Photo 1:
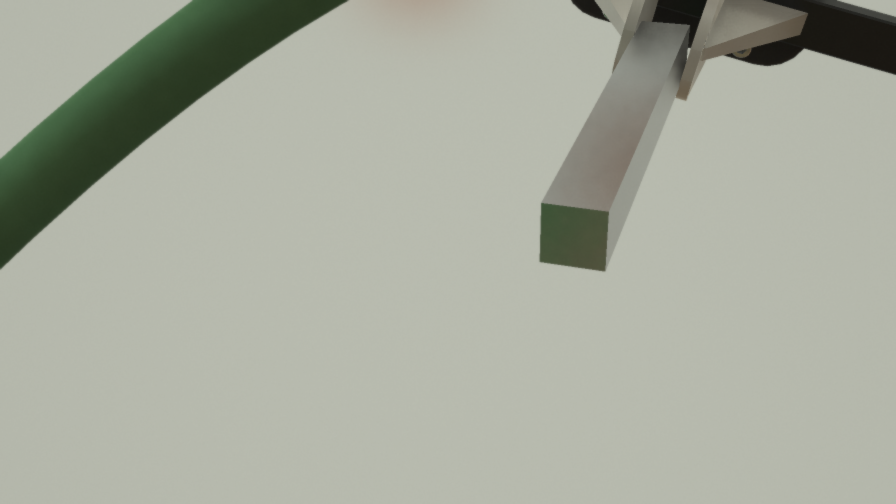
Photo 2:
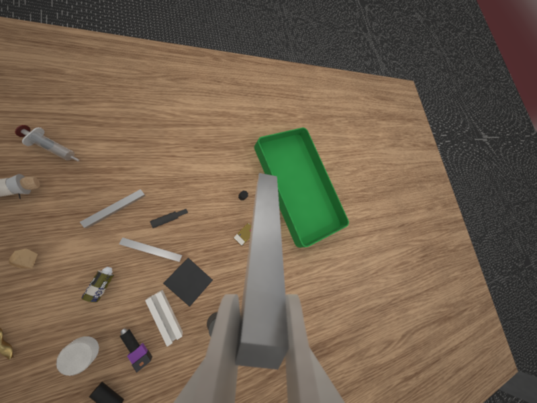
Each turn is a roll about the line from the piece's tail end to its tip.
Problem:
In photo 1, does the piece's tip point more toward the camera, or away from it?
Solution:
Toward

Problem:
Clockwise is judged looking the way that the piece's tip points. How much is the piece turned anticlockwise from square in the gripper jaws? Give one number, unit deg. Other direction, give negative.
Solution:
-12

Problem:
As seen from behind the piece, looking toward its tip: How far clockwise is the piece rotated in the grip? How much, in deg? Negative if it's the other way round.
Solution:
12

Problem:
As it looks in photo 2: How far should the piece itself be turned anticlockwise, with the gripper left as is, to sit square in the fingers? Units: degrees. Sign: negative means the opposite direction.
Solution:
12

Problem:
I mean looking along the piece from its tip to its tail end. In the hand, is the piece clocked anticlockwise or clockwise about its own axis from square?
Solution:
Anticlockwise
